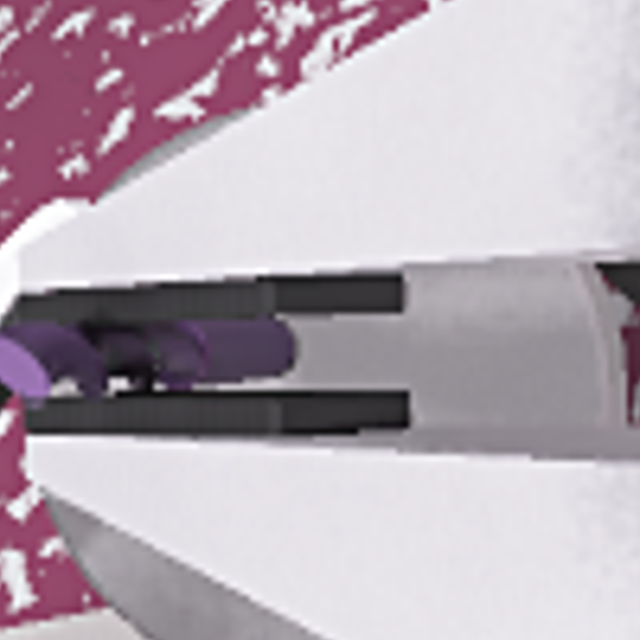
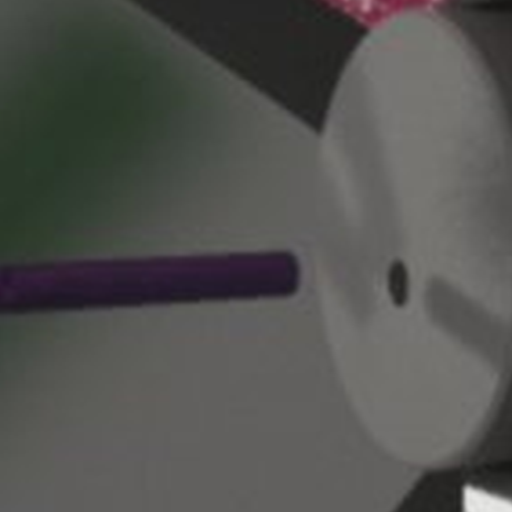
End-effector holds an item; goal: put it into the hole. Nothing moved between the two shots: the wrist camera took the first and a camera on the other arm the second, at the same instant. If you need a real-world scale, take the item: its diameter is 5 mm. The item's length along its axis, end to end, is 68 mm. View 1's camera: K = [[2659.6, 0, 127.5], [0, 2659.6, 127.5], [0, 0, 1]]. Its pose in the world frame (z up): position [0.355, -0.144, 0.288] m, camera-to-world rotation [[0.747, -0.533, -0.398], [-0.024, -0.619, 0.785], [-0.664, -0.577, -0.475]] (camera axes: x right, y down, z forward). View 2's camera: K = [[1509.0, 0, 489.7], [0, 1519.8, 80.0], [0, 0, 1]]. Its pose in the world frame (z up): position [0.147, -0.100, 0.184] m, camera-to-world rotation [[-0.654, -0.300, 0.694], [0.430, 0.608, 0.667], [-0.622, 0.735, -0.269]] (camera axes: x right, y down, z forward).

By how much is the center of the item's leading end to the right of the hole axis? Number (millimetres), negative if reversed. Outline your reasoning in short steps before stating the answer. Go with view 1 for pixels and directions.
Leading end at [265, 348], hole at [268, 348]
Gap along the axis ≈ 11.9 mm
Pushed straight in, it lands at [295, 345]
Its miss has a component of 26.9 px to the right
Scale that way ≈ 11.55 px/mm
Offset = 26.9 / 11.55 = 2.3 mm
=> 2.3

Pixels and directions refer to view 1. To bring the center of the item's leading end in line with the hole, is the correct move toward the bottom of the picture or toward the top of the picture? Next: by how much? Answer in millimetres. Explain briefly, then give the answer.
Leading end at [265, 348], hole at [268, 348]
Gap along the axis ≈ 11.9 mm
Pushed straight in, it lands at [295, 345]
Its miss has a component of 3.0 px toward the top of the picture
Scale that way ≈ 11.81 px/mm
Offset = 3.0 / 11.81 = 0.3 mm
=> down, 0.3 mm

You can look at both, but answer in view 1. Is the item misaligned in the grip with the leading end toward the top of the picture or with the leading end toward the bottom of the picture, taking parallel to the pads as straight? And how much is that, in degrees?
0°

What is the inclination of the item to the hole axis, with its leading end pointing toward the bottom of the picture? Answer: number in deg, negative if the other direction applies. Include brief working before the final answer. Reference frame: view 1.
Leading end at [265, 348]
50 mm back along its center line: [101, 360]
If it were straight, that would be at [97, 363]
The difference has a component of 3.3 px toward the top of the picture
At about 16.1 px/mm, that's 3.3 / 16.1 = 0.2 mm
Its tail end leans asin(0.2 / 50) = 0° that way
=> 0
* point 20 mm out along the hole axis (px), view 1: [214, 353]
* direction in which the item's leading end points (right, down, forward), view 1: [0.26, 0.06, 0.96]
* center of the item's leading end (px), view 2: [293, 273]
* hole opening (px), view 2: [398, 283]
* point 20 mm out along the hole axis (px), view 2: [227, 294]
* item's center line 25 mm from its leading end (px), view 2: [60, 286]
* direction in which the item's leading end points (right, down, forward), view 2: [0.87, 0.01, 0.50]
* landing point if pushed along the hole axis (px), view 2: [391, 267]

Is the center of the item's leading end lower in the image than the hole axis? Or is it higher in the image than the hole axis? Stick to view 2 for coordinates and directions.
higher
